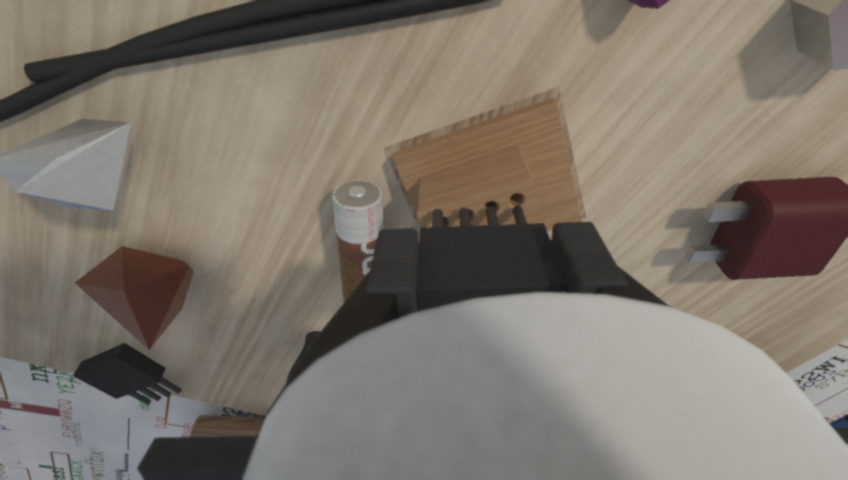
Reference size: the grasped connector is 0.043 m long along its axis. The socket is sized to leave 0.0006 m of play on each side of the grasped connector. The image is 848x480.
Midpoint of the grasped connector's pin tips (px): (477, 211)
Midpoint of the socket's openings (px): (478, 212)
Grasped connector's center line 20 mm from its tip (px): (482, 247)
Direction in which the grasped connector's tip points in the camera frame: [0.03, -0.53, 0.85]
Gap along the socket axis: 3.1 mm
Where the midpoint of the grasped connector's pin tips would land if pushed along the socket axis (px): (476, 206)
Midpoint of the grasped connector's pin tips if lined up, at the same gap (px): (479, 216)
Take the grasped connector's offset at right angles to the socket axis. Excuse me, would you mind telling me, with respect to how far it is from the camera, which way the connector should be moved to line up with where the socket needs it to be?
Farther from the camera
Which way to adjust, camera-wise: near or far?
Far.
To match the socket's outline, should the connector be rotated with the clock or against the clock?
against
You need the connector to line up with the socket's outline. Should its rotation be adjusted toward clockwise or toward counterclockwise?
It should be adjusted toward counterclockwise.
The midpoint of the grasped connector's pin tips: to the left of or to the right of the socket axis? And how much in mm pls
0.4 mm left
